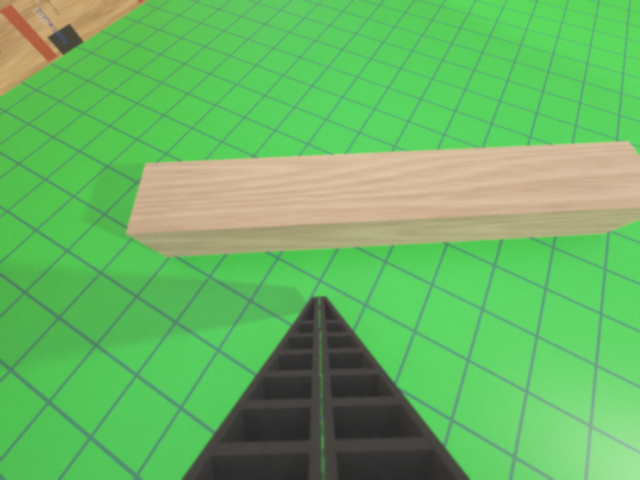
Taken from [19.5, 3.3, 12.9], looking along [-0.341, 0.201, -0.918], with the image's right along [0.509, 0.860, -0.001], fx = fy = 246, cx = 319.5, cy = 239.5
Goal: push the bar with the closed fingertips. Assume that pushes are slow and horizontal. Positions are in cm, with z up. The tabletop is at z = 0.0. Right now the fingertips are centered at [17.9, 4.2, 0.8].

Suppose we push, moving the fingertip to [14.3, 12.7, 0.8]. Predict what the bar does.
It slides along with almost no turn.

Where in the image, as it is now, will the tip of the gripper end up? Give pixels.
[411, 178]

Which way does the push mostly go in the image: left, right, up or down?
up

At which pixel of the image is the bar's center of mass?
[390, 200]

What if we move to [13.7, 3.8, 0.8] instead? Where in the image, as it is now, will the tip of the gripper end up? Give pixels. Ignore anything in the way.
[273, 239]
